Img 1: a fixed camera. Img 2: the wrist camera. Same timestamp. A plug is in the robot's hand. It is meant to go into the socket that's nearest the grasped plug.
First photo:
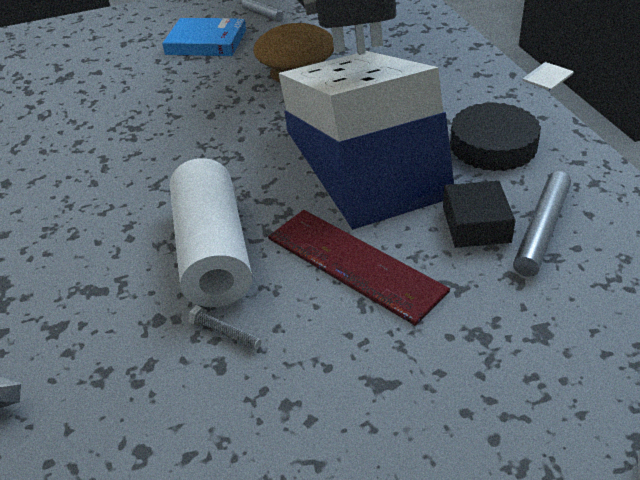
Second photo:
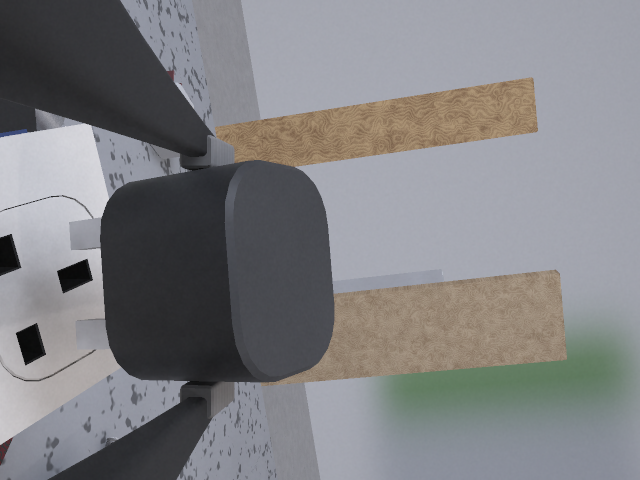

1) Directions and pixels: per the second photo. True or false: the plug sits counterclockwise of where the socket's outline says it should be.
False.

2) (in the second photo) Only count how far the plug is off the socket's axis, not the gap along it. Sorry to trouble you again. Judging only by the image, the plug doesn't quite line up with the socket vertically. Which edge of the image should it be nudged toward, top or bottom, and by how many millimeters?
Bottom, 0.9 mm

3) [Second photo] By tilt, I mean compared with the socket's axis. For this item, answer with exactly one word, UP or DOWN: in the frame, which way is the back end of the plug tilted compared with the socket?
UP

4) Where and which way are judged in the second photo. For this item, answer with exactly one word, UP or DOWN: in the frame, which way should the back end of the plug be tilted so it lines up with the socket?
DOWN

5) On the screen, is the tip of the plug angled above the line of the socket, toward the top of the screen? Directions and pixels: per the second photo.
No

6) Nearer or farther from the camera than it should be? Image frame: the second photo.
farther

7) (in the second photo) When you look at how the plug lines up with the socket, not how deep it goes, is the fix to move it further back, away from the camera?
No

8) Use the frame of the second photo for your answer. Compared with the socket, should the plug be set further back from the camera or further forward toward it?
Further forward
